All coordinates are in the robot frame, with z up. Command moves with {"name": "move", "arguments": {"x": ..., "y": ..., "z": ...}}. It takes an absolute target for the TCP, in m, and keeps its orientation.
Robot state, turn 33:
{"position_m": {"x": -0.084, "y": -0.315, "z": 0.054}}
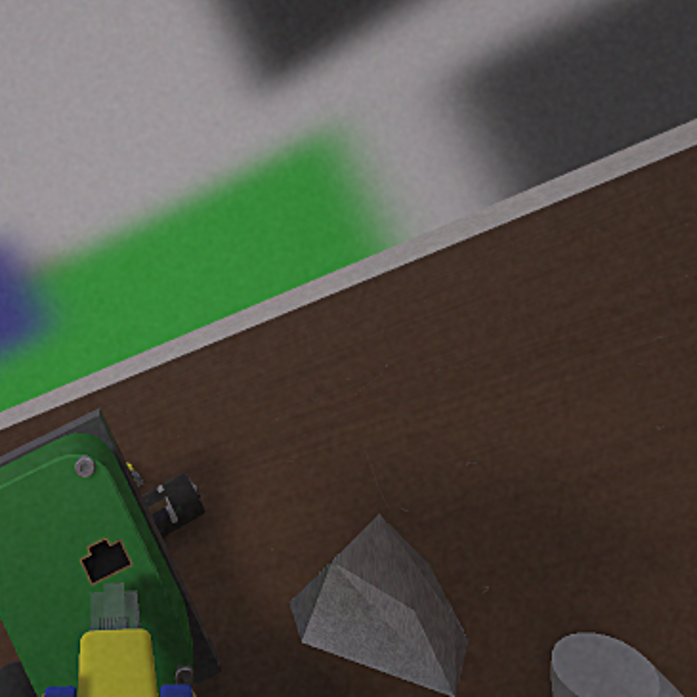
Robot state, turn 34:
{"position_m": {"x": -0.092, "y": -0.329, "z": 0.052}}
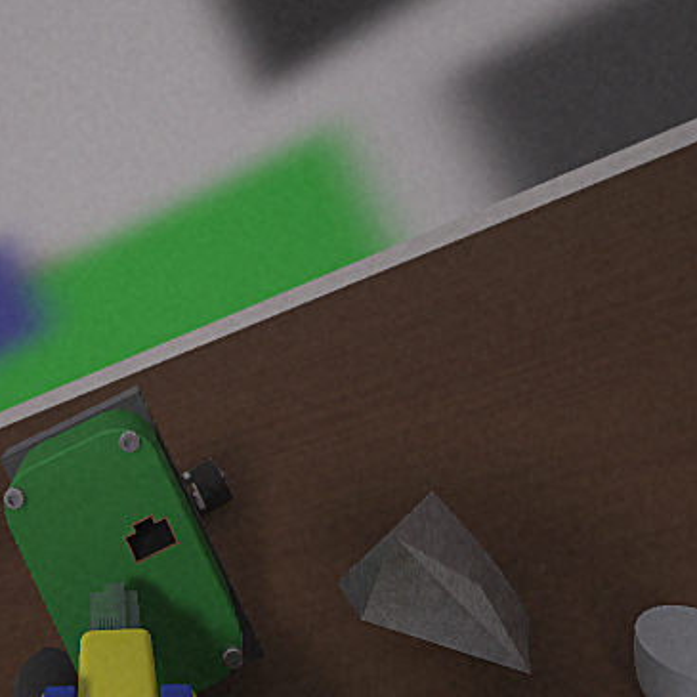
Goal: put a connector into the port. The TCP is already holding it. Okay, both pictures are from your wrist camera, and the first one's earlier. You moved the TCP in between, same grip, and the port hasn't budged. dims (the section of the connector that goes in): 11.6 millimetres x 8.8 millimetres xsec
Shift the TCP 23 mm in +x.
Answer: {"name": "move", "arguments": {"x": -0.069, "y": -0.329, "z": 0.052}}
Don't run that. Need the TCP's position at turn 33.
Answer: {"x": -0.084, "y": -0.315, "z": 0.054}
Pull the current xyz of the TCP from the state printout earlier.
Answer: {"x": -0.092, "y": -0.329, "z": 0.052}
